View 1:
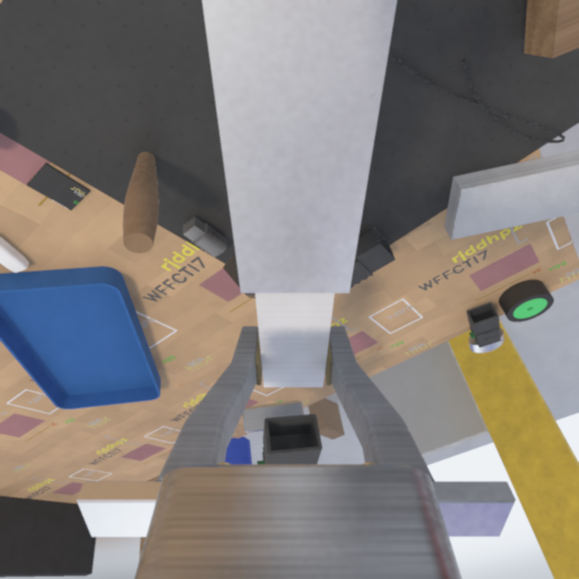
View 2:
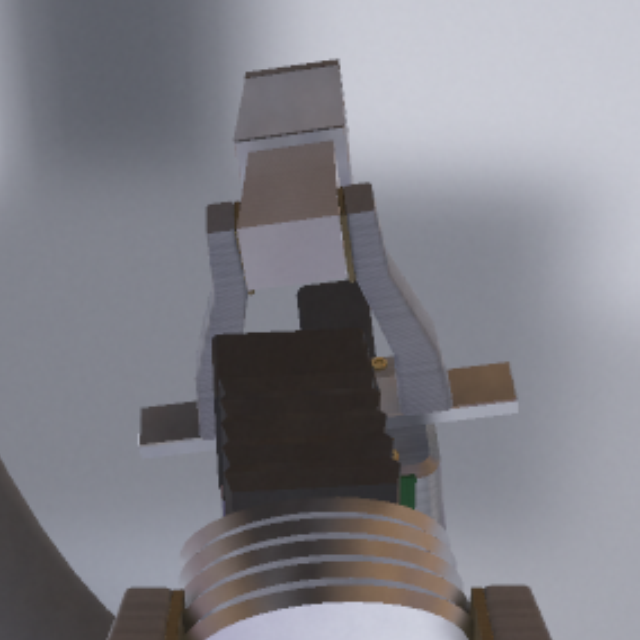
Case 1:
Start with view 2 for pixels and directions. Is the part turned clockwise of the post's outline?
Yes.
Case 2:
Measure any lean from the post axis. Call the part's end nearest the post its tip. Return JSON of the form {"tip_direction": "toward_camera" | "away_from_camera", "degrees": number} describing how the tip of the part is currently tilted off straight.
{"tip_direction": "toward_camera", "degrees": 2}
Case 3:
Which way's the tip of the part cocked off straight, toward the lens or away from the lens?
Toward
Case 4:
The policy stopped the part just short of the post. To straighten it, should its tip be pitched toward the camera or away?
Its tip should be pitched away from the camera.
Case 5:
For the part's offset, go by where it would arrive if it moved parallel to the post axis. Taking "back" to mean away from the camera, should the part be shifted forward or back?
forward
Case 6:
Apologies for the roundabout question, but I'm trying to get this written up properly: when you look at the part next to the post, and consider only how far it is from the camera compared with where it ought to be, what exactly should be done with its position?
Move it closer to the camera
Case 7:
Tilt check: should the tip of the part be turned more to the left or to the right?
right
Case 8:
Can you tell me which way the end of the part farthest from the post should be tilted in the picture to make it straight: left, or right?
Left
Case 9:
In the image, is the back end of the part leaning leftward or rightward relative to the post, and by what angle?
Rightward, 5°
